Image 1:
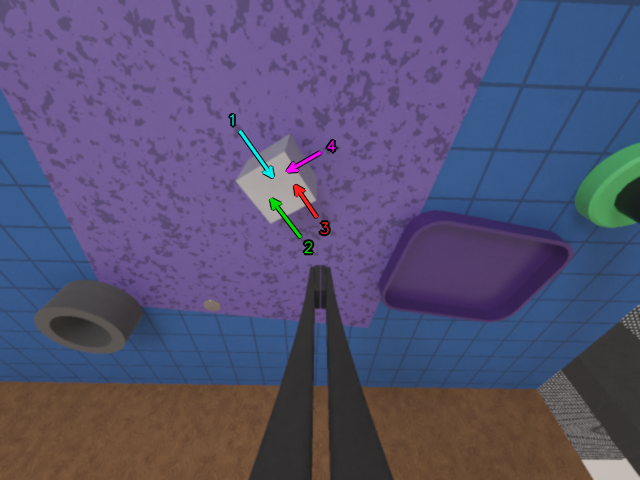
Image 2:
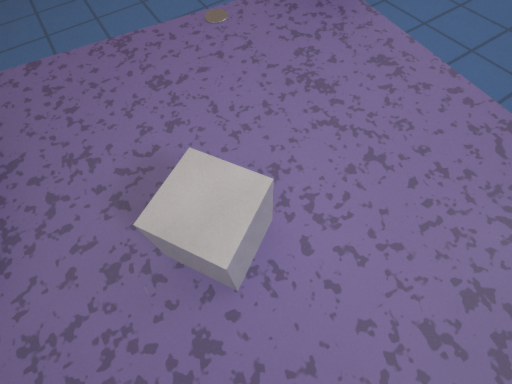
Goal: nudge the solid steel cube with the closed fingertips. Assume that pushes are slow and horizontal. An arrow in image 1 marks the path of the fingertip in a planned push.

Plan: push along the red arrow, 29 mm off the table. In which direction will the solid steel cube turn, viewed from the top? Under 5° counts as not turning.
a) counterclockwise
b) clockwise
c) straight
a
